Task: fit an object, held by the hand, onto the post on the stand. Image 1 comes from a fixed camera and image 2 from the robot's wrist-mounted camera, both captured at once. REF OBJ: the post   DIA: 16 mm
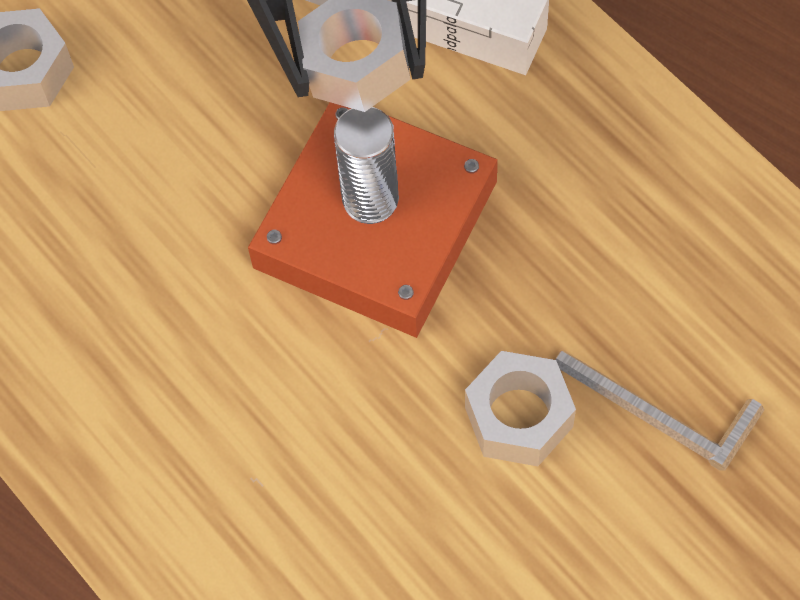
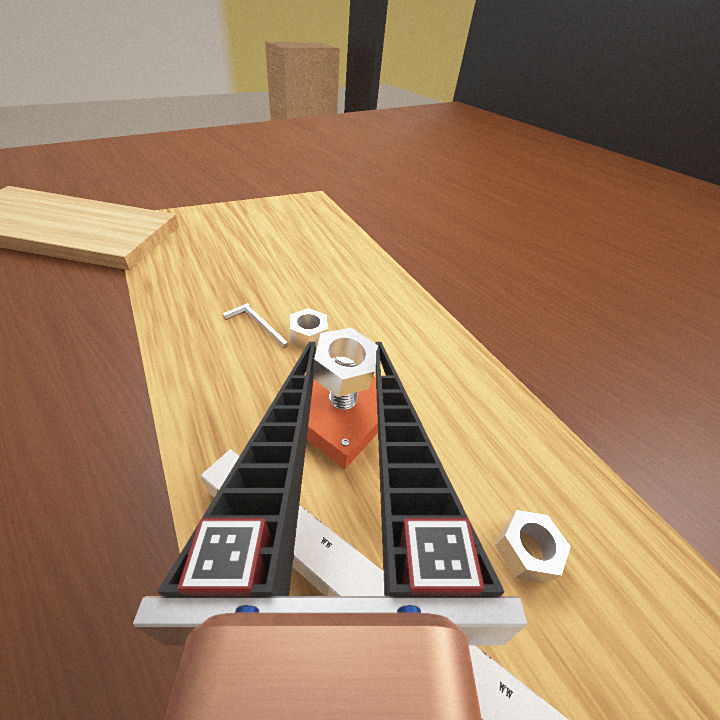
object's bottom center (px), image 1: (358, 65)
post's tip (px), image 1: (363, 130)
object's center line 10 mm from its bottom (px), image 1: (352, 43)
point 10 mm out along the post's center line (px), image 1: (361, 111)
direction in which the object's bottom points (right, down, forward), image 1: [0.15, 0.46, 0.87]
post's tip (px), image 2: (347, 352)
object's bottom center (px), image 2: (342, 370)
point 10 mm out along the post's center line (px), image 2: (349, 337)
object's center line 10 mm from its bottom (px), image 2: (345, 357)
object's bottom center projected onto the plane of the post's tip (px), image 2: (341, 377)
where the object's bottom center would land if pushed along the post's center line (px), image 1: (359, 74)

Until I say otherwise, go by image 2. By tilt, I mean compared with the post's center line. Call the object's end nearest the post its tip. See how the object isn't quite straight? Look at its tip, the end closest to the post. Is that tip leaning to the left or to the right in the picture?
Left

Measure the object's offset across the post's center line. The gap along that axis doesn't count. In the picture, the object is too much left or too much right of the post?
Too much left

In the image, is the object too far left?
Yes

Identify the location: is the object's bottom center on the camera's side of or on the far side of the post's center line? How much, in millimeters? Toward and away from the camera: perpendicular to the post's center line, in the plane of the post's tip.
camera's side, 17 mm

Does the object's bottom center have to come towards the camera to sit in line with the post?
no
